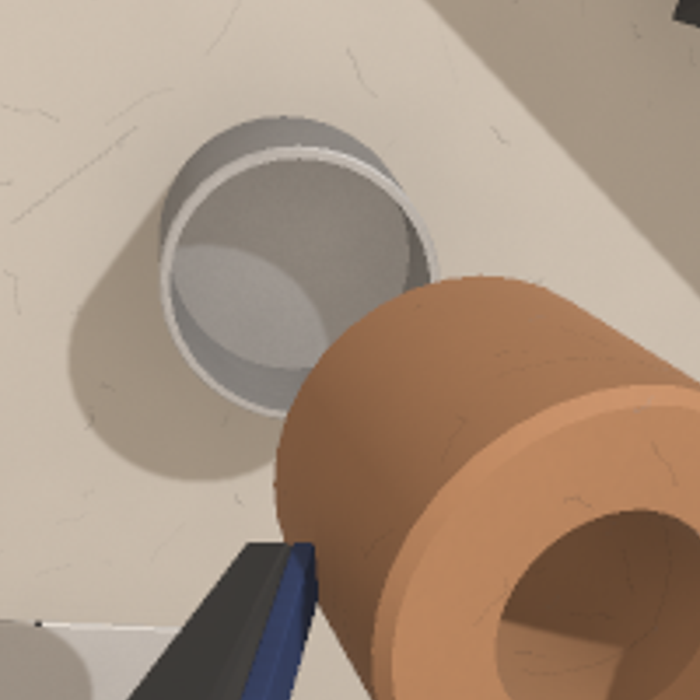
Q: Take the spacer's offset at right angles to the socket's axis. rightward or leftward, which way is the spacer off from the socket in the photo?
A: rightward

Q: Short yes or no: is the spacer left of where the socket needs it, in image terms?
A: No

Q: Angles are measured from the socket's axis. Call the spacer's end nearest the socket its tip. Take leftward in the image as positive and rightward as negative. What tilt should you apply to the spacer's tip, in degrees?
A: -9°

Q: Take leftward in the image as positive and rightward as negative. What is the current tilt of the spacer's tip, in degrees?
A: 9°

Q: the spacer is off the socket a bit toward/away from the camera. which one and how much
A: toward, 2 mm
